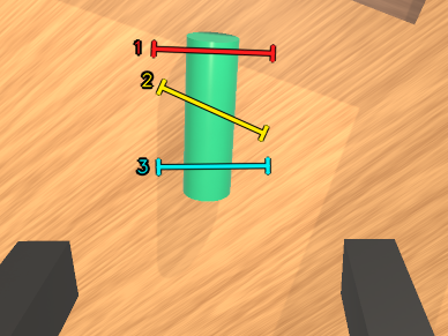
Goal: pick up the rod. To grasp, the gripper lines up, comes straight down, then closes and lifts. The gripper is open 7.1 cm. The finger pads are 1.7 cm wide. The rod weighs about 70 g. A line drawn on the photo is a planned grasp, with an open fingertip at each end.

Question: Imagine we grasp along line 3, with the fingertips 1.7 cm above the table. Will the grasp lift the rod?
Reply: Yes
